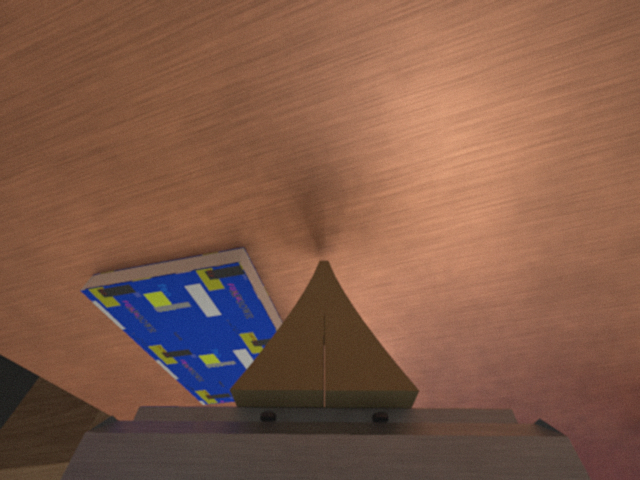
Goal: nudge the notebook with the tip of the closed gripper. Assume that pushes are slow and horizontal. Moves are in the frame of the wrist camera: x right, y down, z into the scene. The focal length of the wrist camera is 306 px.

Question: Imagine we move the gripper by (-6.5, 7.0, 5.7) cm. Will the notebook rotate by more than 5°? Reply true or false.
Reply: true

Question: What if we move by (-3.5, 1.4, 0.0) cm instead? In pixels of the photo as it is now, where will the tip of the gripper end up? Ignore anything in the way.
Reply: (256, 291)

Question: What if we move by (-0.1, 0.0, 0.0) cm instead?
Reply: (322, 263)

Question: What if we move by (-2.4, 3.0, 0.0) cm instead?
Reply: (278, 322)

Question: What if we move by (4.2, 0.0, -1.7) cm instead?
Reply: (415, 266)
